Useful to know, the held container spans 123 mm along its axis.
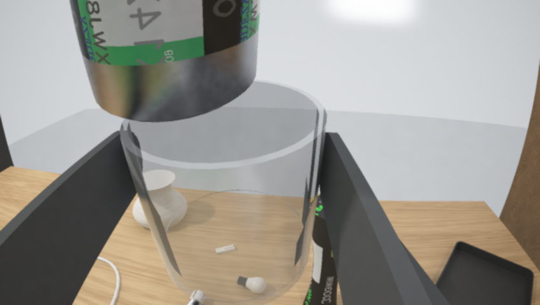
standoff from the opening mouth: 0.0066 m
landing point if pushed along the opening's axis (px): [176, 95]
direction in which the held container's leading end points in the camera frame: [-0.07, 0.72, 0.69]
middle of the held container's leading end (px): [174, 75]

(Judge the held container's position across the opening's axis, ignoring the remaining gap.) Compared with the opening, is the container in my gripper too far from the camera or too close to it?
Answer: It's too far from the camera.

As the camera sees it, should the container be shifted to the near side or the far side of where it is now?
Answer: the near side
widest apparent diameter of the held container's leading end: 149 px
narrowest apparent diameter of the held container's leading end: 73 px
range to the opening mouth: 7.7 cm

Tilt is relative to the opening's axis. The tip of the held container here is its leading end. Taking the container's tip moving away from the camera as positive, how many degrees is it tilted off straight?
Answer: 13°

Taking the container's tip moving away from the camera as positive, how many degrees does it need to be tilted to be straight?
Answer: -13°
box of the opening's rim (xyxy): [127, 80, 318, 163]
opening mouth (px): [222, 109]
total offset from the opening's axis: 0.0203 m
